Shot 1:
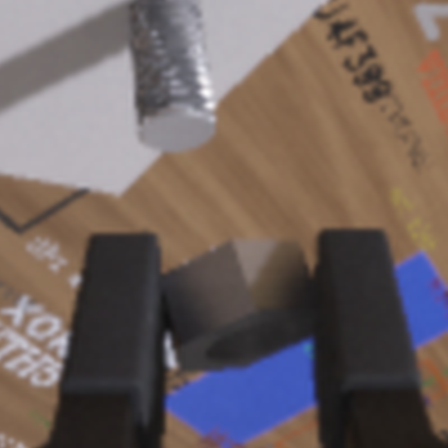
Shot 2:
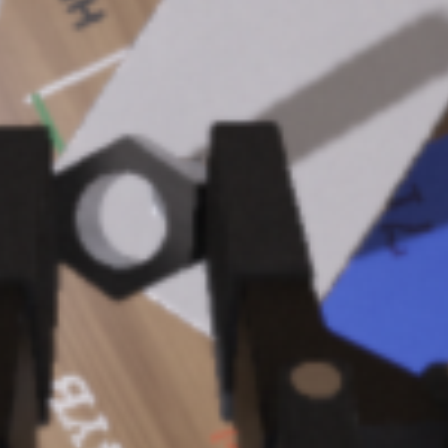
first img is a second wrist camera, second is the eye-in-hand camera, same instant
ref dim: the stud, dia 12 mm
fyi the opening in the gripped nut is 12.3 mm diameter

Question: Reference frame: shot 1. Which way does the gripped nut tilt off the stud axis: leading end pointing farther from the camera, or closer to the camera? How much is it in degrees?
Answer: 0°

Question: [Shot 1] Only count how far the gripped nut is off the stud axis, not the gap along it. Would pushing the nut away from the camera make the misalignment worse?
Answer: No

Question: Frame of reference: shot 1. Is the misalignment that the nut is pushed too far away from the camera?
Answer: No

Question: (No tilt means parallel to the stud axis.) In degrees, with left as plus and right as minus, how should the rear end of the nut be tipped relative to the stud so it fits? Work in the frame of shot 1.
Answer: +10°

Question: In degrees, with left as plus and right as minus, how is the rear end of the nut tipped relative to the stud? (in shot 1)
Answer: -10°

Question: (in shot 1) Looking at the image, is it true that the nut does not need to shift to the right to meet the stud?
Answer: Yes

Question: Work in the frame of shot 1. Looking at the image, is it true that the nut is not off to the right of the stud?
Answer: No

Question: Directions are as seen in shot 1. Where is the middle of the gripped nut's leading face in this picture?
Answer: (227, 273)

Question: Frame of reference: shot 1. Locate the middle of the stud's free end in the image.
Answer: (177, 133)

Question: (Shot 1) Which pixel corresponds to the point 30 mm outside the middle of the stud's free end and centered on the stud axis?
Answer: (200, 323)

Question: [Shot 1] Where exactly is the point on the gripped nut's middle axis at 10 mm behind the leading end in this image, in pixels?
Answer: (249, 340)

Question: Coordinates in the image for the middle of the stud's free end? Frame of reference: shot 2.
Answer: (184, 192)

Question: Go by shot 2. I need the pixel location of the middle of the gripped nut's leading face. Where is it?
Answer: (142, 215)

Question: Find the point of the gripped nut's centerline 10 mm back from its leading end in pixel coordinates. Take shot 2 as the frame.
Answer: (121, 219)

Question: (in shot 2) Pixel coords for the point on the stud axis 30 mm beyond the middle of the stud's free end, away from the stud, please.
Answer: (170, 200)

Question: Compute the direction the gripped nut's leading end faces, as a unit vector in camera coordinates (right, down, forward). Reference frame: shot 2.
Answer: [0.24, 0.03, 0.97]

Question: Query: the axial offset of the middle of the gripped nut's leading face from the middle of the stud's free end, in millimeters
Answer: 24.1 mm

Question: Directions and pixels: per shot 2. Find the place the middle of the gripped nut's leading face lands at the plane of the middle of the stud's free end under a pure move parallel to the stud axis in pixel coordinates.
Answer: (157, 207)

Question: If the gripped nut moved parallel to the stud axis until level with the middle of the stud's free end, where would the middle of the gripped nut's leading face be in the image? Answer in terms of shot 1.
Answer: (206, 121)

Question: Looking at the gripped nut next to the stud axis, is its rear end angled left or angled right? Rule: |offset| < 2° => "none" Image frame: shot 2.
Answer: left

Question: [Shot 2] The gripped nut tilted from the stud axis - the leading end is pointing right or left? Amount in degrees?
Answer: right, 10°
